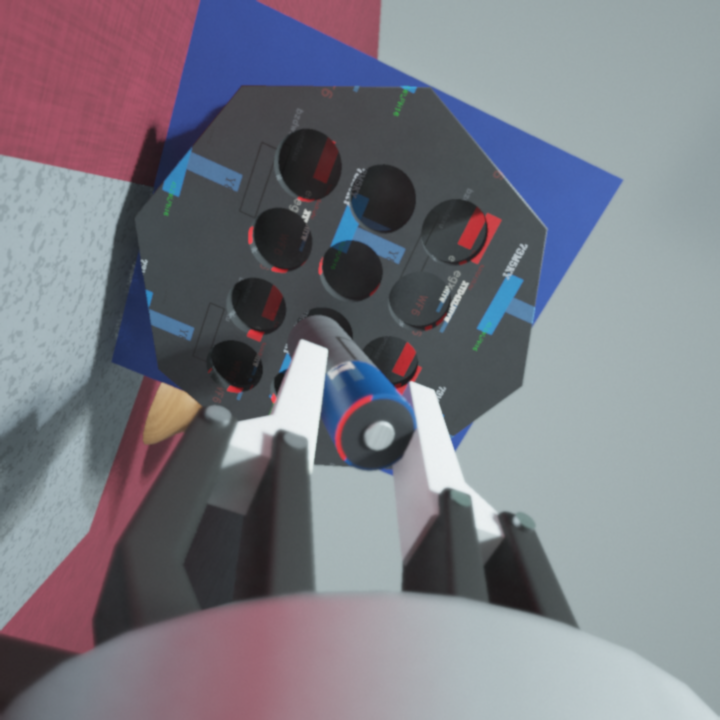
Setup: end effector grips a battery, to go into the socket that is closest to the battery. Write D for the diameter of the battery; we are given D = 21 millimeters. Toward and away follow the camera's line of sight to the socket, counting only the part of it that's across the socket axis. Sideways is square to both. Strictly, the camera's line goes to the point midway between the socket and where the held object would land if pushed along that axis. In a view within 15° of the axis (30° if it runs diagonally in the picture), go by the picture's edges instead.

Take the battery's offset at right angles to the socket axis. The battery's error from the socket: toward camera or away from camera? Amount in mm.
Toward camera, 2.2 mm.
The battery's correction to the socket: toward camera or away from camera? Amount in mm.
Away from camera, 2.2 mm.
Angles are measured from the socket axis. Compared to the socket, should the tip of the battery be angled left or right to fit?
Right.
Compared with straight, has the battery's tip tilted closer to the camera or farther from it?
Farther from the camera.
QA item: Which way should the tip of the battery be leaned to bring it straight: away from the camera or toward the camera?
The tip should be leaned 11° toward the camera.
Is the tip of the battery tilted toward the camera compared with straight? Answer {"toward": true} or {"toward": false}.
{"toward": false}
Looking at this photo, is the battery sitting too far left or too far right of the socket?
It's sitting too far left.
